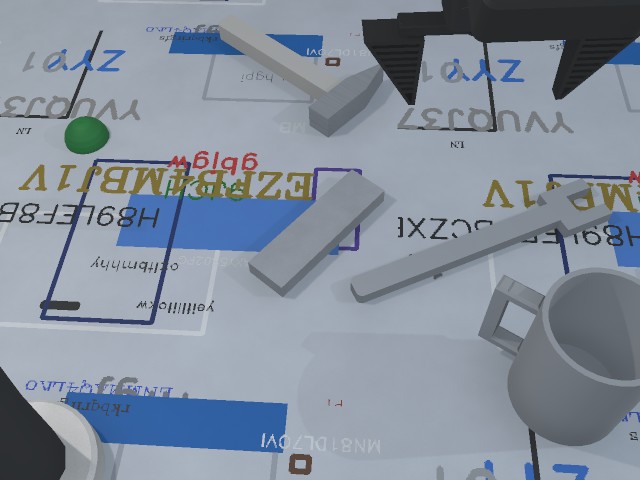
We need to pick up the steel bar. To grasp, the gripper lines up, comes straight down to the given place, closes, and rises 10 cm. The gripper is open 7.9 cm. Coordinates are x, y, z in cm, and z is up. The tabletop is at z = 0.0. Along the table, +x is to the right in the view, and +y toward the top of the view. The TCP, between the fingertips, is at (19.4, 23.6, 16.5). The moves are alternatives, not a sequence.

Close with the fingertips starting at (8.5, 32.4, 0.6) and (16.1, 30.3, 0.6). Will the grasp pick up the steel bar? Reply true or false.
false

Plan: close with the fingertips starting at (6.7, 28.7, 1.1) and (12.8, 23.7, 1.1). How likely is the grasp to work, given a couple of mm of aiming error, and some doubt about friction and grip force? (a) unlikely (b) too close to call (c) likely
b

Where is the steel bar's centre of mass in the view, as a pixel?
(319, 230)

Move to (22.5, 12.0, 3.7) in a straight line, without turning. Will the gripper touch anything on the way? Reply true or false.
true

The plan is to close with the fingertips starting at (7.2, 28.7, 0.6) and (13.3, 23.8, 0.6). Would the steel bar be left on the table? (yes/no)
no

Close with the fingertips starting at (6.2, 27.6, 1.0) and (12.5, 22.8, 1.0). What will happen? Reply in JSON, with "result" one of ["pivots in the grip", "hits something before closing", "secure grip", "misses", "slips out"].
{"result": "secure grip"}

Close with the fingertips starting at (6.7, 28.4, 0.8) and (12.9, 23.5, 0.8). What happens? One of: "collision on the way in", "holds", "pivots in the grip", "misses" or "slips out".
holds

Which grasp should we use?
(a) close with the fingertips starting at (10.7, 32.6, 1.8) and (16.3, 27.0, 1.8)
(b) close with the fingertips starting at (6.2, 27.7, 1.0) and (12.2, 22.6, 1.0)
(b)

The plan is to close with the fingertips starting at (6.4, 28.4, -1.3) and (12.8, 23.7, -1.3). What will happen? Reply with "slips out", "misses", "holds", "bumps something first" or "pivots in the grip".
bumps something first

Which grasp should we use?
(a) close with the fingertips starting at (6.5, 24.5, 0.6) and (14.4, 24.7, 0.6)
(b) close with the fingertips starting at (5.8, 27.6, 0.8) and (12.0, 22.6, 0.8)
(b)
